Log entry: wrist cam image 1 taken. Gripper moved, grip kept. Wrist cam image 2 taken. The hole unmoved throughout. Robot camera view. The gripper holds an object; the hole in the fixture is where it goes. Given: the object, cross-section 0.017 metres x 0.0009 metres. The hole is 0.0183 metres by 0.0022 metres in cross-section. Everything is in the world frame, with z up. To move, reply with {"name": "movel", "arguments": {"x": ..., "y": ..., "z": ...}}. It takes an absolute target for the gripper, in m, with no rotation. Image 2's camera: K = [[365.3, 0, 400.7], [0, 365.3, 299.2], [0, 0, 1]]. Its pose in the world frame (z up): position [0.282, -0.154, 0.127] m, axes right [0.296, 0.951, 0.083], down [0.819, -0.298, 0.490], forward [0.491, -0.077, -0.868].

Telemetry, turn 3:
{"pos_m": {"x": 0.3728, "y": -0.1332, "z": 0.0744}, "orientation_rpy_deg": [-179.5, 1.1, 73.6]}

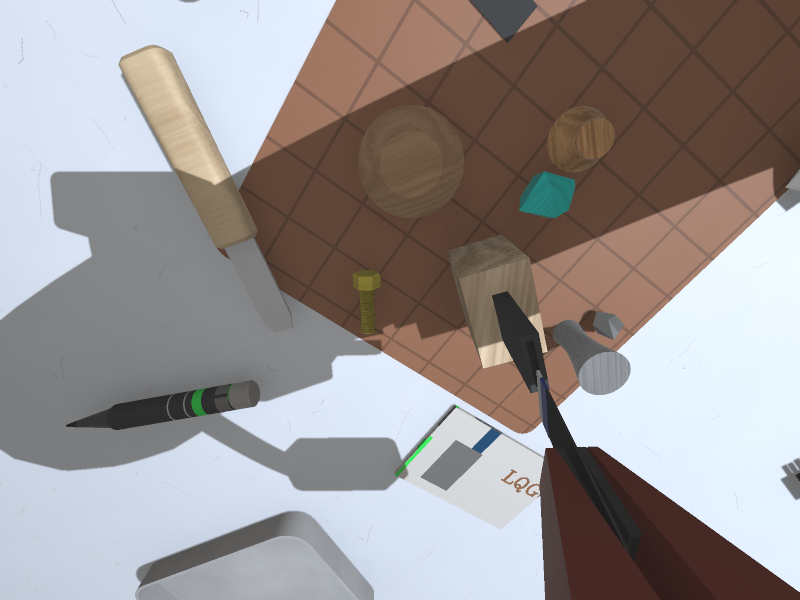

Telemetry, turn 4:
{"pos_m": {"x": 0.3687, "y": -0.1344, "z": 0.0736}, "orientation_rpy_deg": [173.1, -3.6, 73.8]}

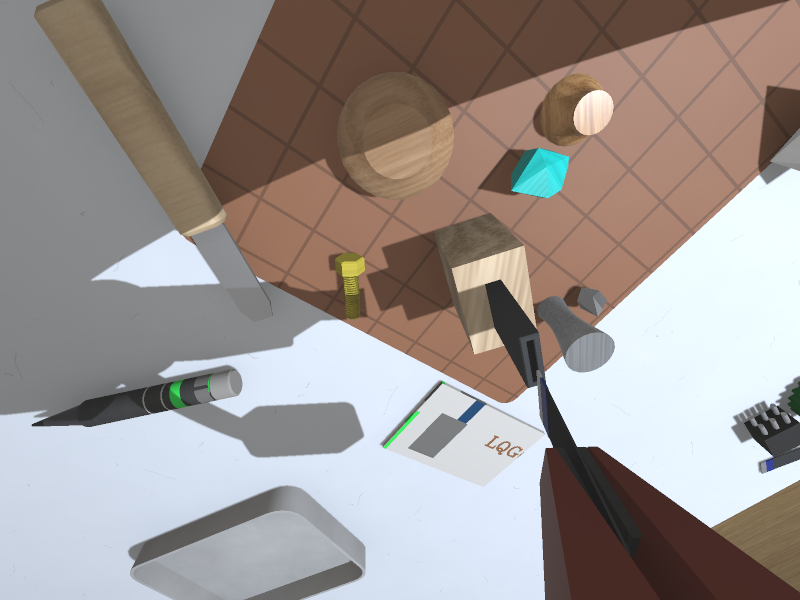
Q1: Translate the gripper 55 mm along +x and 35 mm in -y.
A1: {"name": "movel", "arguments": {"x": 0.4237, "y": -0.1694, "z": 0.0736}}

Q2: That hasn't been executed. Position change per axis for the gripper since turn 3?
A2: {"x": -0.0041, "y": -0.0012, "z": -0.0008}
